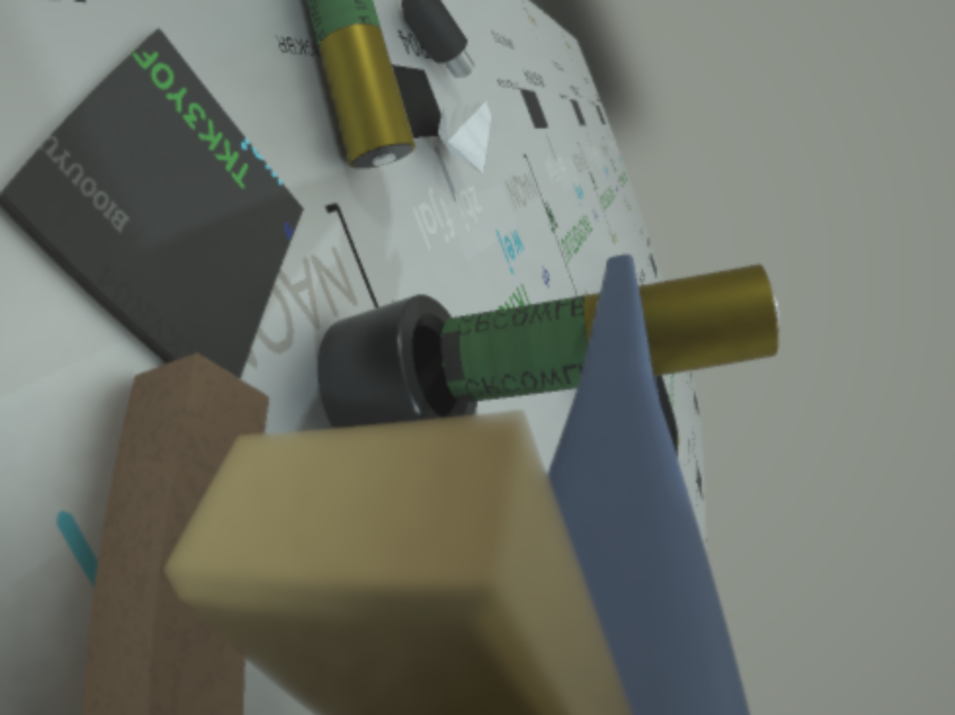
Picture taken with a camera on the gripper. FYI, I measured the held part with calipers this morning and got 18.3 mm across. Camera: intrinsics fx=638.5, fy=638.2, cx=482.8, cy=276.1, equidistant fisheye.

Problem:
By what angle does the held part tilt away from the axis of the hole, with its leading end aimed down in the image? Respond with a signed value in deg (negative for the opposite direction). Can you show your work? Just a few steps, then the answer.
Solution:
Leading end at (456, 360)
50 mm back along its center line: (695, 322)
If it were straight, that would be at (688, 293)
The difference has a component of 30.9 px down in the image
At about 5.18 px/mm, that's 30.9 / 5.18 = 6.0 mm
Its tail end leans asin(6.0 / 50) = 7° that way, so its leading end points up in the image
Answer: -7
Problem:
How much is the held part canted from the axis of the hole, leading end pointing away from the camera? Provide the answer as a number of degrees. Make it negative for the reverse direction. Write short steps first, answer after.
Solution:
If it were straight, the held part would be seen about 65° from end-on
It's seen about 70° from end-on
Its tail end leans 70 - 65 = 5° away from the camera, so its leading end points towards the camera
Answer: -5
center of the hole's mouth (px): (442, 368)
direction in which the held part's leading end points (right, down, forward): [-0.95, 0.17, 0.28]
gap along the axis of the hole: 3.4 mm
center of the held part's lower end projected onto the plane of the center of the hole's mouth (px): (442, 364)
